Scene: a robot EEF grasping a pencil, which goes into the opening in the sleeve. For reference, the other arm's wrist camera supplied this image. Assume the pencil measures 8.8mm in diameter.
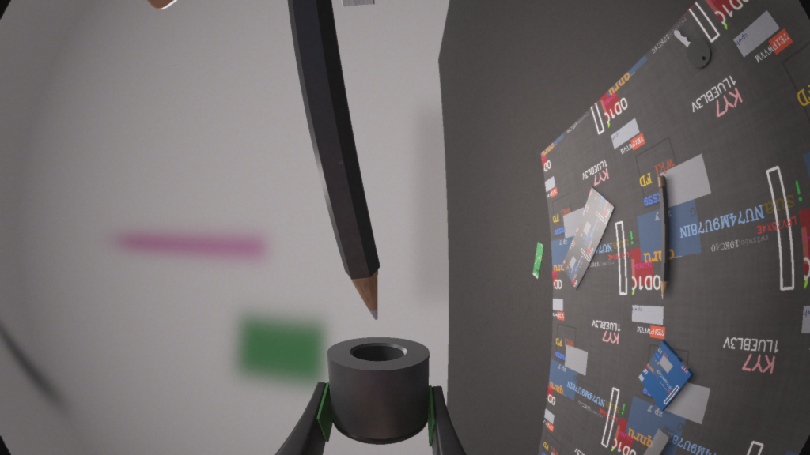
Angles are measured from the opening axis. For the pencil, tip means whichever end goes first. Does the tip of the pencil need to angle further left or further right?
Further left
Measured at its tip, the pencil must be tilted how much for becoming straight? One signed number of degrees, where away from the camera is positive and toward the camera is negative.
-31°
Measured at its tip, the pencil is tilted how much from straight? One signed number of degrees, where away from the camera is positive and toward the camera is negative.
+31°
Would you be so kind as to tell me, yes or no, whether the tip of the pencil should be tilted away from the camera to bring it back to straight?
No
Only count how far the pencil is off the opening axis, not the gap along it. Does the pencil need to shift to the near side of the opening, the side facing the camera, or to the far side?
far
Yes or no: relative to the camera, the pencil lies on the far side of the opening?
No
